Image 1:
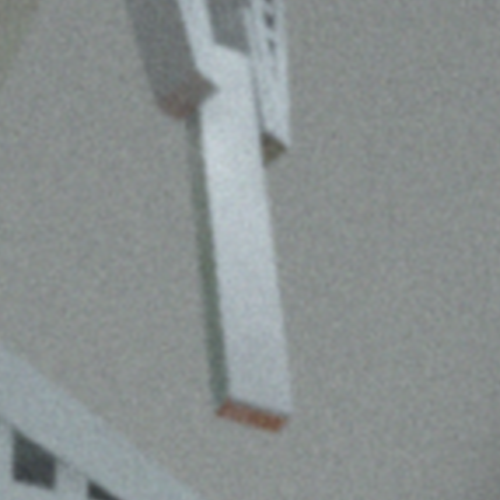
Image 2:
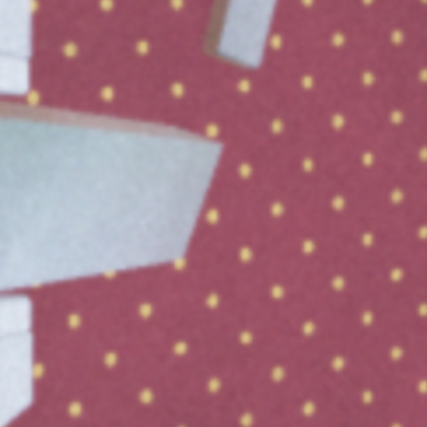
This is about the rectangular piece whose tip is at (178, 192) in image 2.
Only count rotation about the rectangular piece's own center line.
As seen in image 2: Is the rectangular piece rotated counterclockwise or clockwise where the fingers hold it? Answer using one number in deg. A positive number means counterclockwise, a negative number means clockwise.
-20
